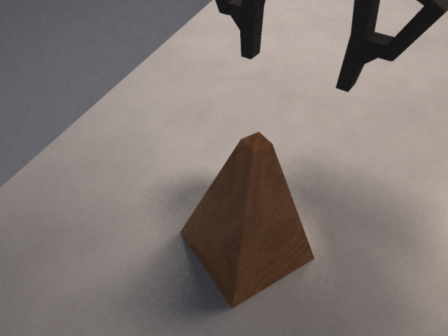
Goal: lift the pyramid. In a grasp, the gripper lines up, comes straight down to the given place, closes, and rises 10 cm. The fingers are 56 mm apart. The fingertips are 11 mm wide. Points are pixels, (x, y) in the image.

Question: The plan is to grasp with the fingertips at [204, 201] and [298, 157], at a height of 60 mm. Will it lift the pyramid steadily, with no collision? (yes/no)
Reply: yes
